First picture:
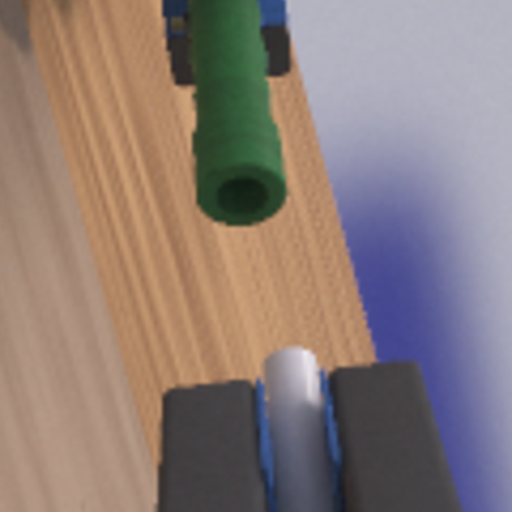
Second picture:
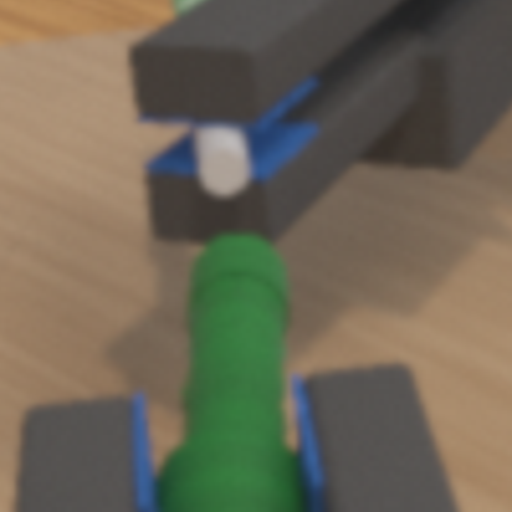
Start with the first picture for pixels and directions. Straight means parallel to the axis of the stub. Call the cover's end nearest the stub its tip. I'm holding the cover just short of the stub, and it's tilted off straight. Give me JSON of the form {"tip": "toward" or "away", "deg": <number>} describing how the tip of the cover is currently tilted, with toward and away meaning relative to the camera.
{"tip": "toward", "deg": 4}
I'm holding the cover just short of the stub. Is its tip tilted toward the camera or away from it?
Toward the camera.
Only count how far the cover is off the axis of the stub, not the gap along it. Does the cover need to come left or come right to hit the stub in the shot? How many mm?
Right, 3.1 mm
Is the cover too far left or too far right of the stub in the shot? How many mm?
Left, 3.1 mm
